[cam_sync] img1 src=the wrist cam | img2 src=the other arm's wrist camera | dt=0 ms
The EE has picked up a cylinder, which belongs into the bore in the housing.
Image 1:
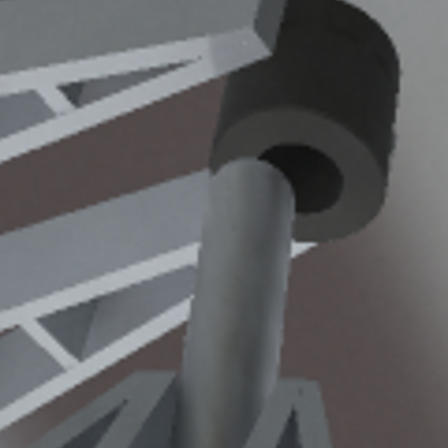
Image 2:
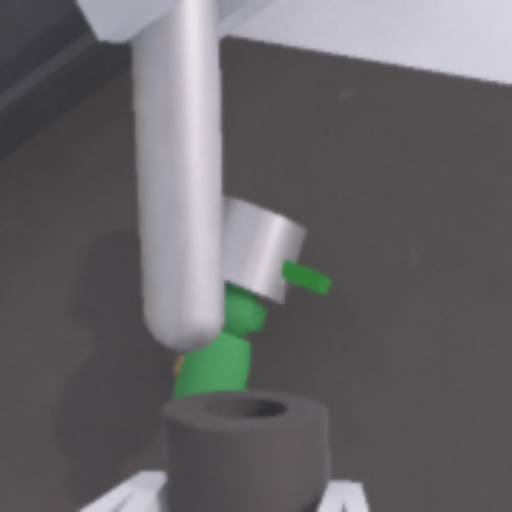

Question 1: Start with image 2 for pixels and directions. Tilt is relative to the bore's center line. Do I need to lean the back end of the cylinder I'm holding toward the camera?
Yes.
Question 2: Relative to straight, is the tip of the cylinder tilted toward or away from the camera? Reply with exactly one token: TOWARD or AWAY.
TOWARD
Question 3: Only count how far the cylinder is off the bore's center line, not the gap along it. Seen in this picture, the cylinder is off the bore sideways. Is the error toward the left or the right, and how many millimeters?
Toward the left, 7.2 mm
